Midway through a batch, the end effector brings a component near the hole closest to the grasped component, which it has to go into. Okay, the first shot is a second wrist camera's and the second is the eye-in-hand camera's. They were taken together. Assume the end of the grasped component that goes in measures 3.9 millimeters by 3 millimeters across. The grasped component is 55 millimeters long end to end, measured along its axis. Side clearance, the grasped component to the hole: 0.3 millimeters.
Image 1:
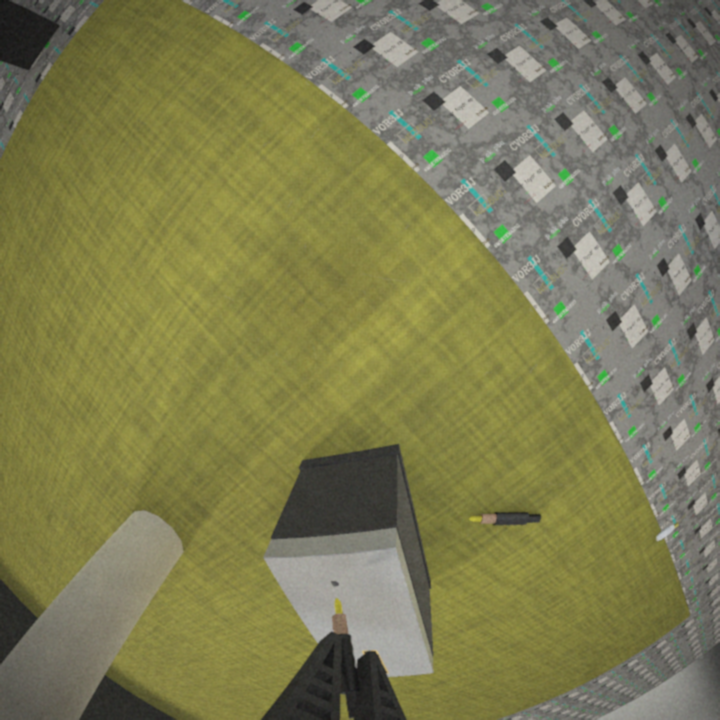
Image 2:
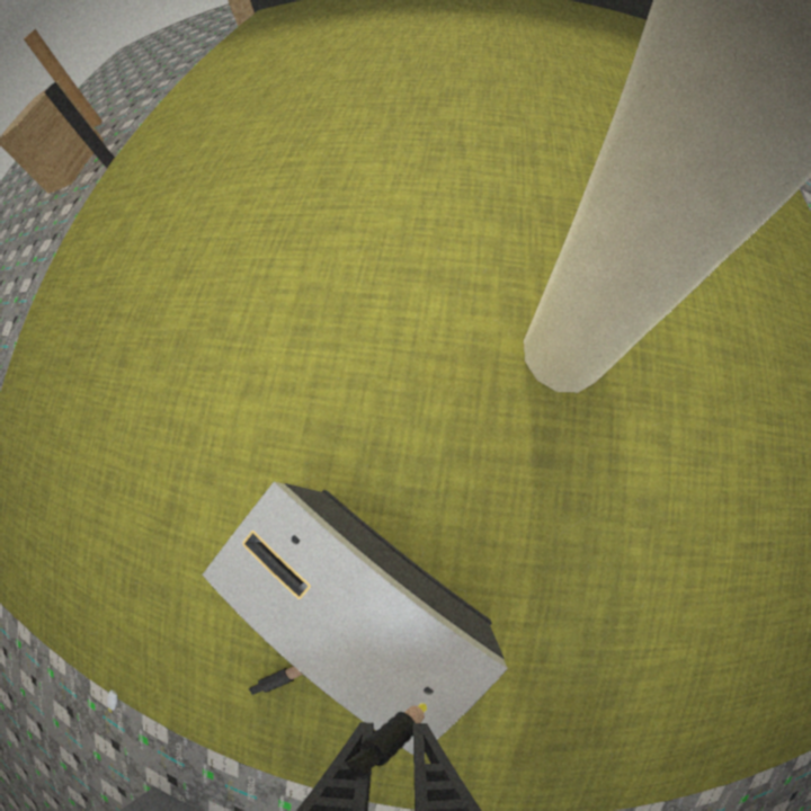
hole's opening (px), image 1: [334, 583]
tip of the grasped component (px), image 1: [336, 598]
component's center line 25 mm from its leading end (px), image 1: [343, 650]
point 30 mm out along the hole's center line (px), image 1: [323, 637]
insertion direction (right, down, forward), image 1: [0.09, -0.27, 0.96]
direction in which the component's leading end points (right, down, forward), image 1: [-0.15, -0.47, 0.87]
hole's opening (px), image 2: [428, 690]
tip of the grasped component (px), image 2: [425, 705]
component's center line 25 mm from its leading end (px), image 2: [398, 730]
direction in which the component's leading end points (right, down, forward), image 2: [0.41, 0.27, 0.87]
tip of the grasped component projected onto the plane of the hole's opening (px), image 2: [426, 695]
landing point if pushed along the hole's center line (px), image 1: [339, 582]
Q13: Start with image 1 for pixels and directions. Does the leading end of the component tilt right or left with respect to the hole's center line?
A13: left
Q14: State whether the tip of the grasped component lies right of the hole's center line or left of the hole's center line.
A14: right
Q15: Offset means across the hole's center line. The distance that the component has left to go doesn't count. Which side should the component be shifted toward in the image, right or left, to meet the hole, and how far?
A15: Left, 2.1 mm
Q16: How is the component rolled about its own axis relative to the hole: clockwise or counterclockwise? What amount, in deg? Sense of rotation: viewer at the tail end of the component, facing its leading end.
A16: Can't tell exactly from this view: somewhere between 24.0 degrees clockwise and 10.0 degrees counterclockwise. I'd look again from closer, or from another side.
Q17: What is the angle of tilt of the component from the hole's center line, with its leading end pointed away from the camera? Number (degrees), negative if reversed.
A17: -10.5
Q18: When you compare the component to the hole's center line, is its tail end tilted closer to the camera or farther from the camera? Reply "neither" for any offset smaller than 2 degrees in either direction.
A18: farther
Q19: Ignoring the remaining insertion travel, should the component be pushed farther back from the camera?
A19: Yes.
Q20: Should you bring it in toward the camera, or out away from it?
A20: Out away from it
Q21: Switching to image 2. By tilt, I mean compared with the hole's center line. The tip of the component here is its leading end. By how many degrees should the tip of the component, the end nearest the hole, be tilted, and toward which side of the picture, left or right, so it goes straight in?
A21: 18.8° to the left
